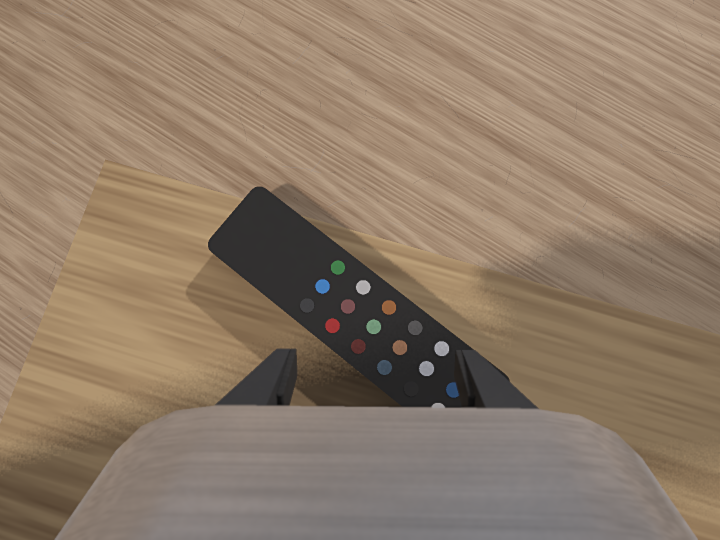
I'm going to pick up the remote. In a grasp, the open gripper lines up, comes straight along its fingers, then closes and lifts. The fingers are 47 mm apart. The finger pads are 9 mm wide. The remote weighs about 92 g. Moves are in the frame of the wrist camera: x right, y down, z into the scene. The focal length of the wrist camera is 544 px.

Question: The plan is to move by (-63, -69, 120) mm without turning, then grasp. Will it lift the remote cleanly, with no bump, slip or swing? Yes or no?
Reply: No

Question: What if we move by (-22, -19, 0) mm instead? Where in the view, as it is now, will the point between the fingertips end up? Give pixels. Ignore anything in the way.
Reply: (302, 298)

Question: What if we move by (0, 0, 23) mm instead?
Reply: (373, 350)
